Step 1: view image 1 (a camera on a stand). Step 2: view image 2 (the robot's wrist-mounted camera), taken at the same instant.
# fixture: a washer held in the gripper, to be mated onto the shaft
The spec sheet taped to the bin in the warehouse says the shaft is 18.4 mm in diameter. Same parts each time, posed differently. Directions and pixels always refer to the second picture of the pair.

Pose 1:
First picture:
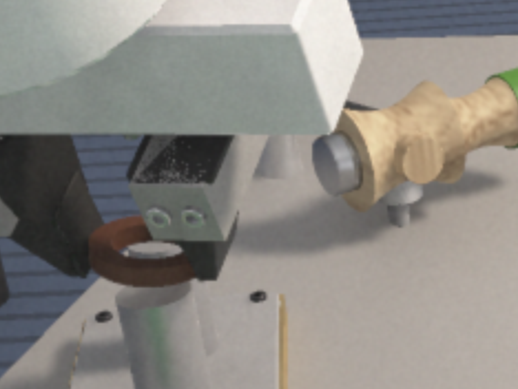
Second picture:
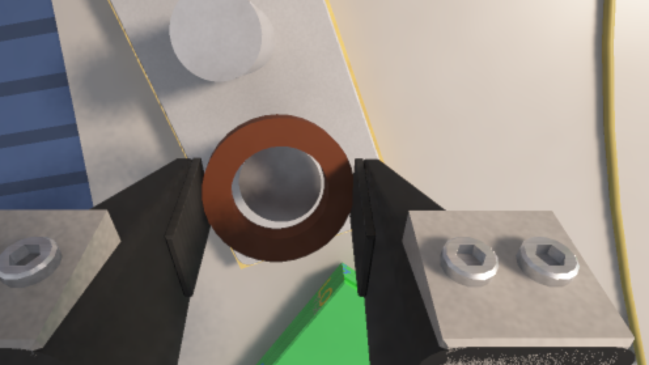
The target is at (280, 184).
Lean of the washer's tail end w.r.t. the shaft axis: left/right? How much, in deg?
Right, 9 deg
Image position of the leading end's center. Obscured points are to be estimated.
(278, 185)
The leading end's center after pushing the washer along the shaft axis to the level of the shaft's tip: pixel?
(281, 175)

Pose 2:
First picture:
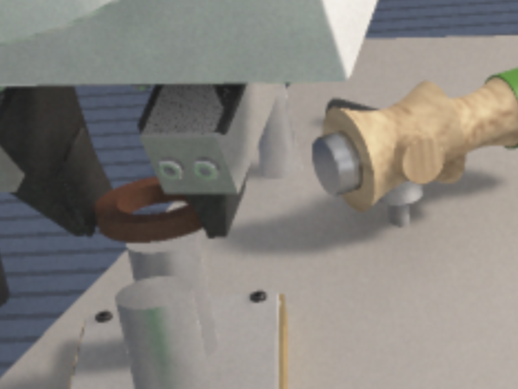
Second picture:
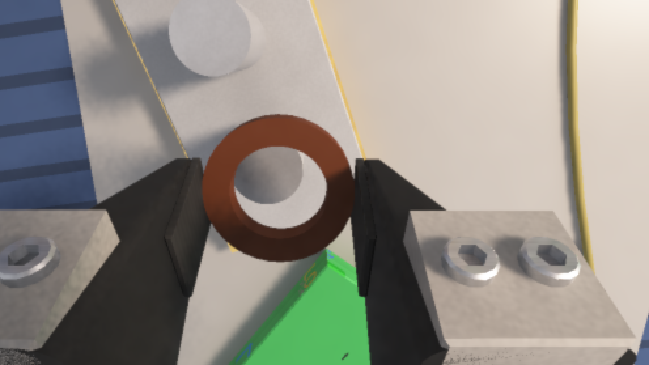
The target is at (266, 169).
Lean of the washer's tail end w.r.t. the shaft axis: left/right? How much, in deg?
0 deg
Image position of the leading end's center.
(280, 185)
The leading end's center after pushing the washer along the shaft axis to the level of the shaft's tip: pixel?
(285, 162)

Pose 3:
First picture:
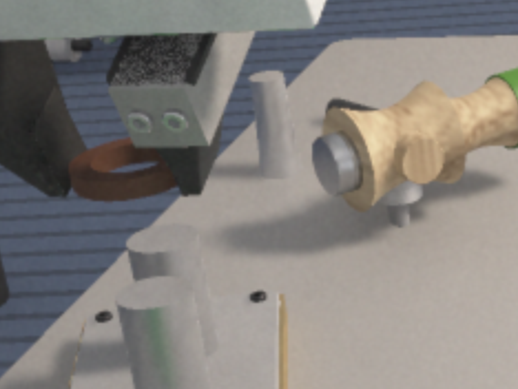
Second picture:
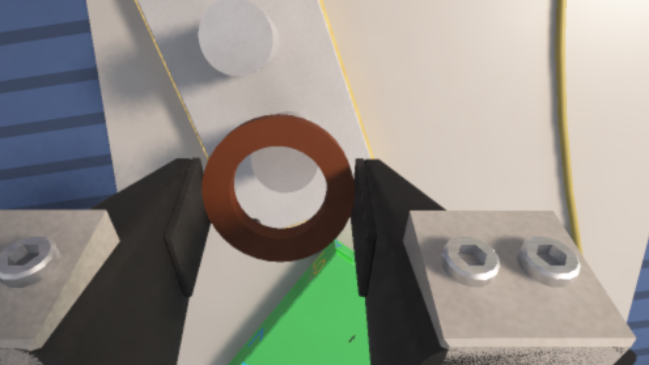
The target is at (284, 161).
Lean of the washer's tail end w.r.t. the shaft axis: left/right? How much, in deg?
Left, 1 deg
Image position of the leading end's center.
(280, 185)
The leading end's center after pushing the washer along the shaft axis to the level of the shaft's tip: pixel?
(285, 153)

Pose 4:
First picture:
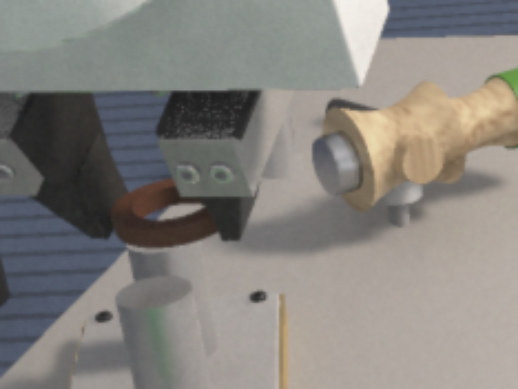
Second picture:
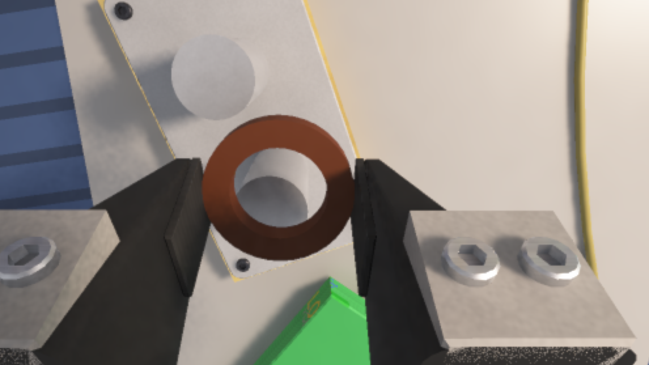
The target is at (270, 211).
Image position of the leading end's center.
(280, 185)
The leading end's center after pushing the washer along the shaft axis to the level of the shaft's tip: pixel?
(284, 167)

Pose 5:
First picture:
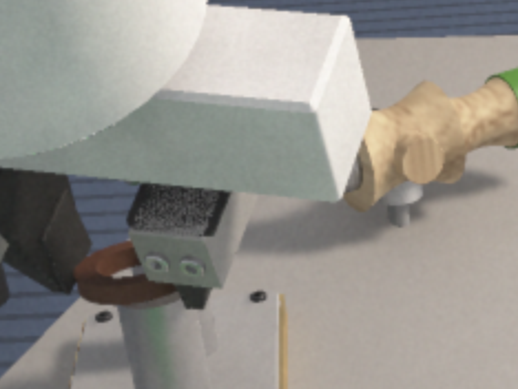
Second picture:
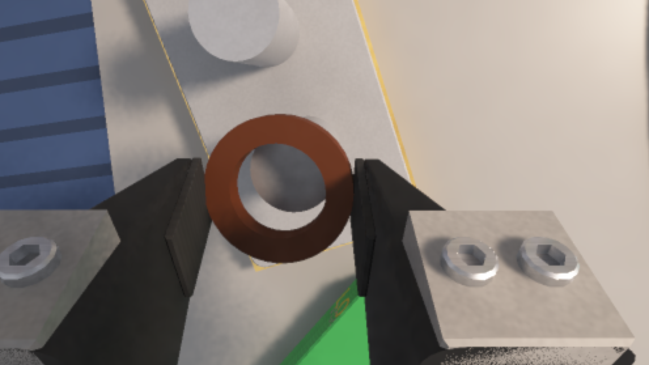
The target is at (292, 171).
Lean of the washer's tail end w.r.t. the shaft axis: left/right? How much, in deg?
Left, 2 deg
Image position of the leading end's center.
(282, 186)
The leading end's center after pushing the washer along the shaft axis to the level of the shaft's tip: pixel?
(285, 181)
